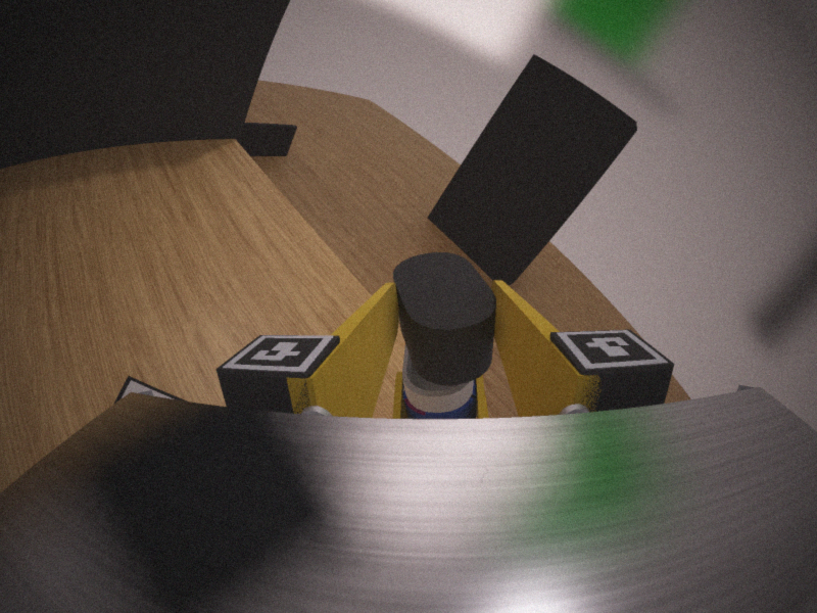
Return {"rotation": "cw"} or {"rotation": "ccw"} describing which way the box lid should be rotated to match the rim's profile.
{"rotation": "cw"}
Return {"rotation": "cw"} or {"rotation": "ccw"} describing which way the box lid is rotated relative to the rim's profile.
{"rotation": "ccw"}
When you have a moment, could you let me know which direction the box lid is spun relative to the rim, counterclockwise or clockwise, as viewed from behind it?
Counterclockwise
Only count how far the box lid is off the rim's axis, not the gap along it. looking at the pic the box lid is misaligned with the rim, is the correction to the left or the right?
to the left
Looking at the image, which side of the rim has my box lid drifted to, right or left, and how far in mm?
Right, 3 mm
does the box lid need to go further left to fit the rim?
yes
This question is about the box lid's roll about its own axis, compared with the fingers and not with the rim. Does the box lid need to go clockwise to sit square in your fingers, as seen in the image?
Yes
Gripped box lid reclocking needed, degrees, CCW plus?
-18°
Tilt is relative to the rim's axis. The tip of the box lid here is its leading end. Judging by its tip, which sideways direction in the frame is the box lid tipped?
Left
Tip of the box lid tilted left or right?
Left
